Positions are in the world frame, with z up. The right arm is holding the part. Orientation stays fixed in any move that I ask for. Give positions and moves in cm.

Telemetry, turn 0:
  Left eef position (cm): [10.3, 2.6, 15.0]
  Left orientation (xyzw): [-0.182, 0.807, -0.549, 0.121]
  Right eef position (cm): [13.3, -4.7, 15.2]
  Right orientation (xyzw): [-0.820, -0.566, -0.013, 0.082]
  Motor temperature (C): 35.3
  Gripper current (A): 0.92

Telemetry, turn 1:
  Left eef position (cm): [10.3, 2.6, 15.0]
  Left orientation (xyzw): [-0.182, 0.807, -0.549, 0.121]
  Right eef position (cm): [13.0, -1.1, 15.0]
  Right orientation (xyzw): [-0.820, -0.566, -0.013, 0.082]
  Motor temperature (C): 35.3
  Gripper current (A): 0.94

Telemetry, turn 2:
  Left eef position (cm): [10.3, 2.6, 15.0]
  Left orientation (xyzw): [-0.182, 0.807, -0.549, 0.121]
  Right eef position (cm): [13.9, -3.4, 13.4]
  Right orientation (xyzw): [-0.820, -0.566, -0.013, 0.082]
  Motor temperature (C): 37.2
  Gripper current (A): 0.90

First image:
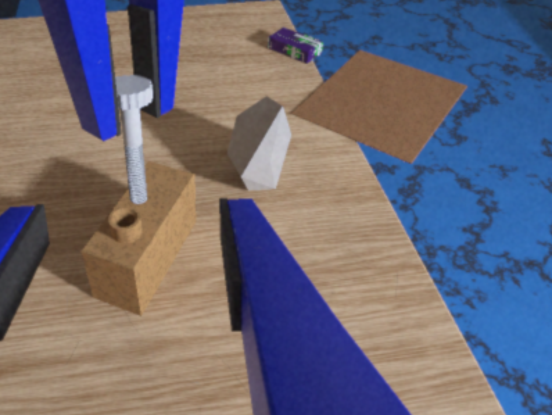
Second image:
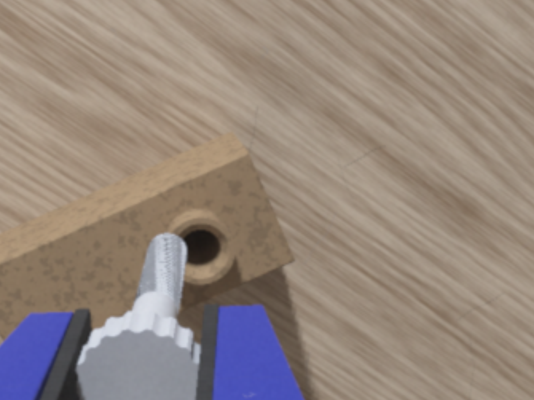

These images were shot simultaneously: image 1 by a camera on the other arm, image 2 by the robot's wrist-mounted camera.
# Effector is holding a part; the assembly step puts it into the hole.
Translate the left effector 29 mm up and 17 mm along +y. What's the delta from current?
[0.0, 1.7, 2.9]
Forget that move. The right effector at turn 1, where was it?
[13.0, -1.1, 15.0]
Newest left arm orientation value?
[-0.182, 0.807, -0.549, 0.121]
